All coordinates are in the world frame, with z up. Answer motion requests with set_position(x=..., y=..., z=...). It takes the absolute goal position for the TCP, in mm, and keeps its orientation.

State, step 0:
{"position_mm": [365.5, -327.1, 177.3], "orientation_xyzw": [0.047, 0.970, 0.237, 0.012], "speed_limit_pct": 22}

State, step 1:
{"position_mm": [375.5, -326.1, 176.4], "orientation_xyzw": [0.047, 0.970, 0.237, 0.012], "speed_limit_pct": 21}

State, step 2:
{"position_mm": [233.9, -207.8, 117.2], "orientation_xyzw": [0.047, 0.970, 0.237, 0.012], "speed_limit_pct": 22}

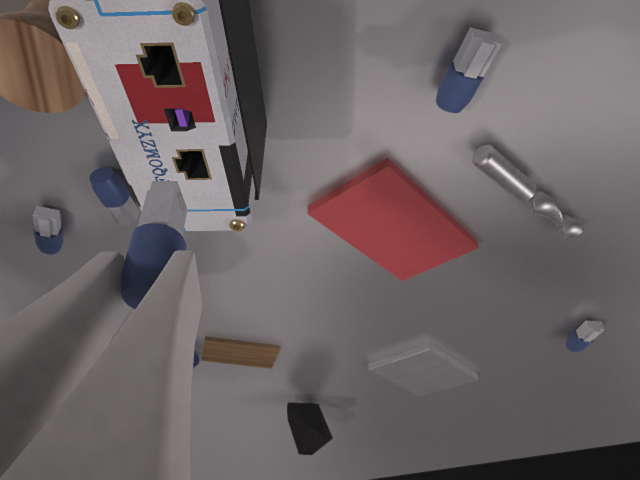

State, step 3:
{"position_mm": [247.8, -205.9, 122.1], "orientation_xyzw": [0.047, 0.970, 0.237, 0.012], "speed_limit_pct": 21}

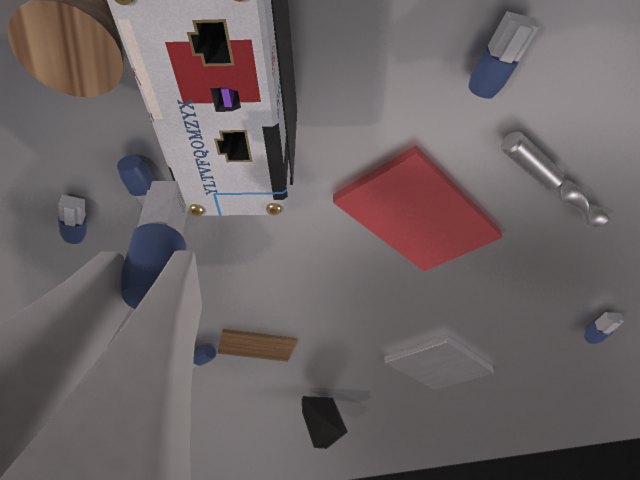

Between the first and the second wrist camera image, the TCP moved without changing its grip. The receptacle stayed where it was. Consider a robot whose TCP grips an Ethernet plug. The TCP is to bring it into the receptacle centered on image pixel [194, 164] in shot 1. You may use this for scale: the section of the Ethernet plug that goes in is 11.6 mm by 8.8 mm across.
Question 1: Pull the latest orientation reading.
[0.047, 0.970, 0.237, 0.012]
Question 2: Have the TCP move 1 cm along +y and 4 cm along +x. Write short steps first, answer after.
Now at [247.8, -205.9, 122.1]
Move by [40.0, 10.0, 0.0]
x: 247.8 + 40.0 = 287.8
y: -205.9 + 10.0 = -195.9
z: 122.1 + 0.0 = 122.1
=> set_position(x=287.8, y=-195.9, z=122.1)
